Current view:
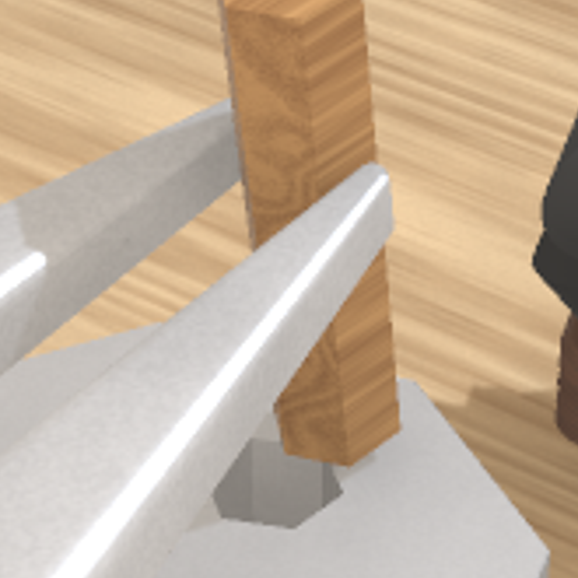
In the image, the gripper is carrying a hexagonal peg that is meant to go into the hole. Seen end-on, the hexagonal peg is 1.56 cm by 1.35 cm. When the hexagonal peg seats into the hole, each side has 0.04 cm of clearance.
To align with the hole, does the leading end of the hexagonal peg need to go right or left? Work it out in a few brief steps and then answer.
Tip at [336, 417], hole at [272, 482]
Gap along the axis ≈ 3.3 mm
Pushed straight in, it lands at [335, 440]
Its miss has a component of 63.4 px right
Scale that way ≈ 8.75 px/mm
Offset = 63.4 / 8.75 = 7.2 mm
=> left
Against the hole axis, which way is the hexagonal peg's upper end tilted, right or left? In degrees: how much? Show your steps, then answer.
Tip at [336, 417]
50 mm back along its center line: [299, 88]
If it were straight, that would be at [339, 44]
The difference has a component of 40.6 px left
At about 9.71 px/mm, that's 40.6 / 9.71 = 4.2 mm
Its upper end leans asin(4.2 / 50) = 5° that way, so its tip points right
=> 5° left
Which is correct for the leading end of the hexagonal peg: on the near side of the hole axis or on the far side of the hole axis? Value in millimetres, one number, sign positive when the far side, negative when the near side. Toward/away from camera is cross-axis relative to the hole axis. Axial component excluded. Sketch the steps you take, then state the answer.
Tip at [336, 417], hole at [272, 482]
Gap along the axis ≈ 3.3 mm
Pushed straight in, it lands at [335, 440]
Its miss has a component of 42.7 px to the far side
Scale that way ≈ 5.64 px/mm
Offset = 42.7 / 5.64 = 7.6 mm
=> 7.6
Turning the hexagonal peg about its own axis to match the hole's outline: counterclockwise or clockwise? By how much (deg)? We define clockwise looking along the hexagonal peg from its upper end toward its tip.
7° counterclockwise
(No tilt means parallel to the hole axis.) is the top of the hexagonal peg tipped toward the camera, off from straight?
yes
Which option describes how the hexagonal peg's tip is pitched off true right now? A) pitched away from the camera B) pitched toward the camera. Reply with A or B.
A
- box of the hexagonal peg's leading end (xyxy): [273, 371, 399, 465]
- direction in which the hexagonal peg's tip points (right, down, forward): [0.09, 0.70, 0.71]
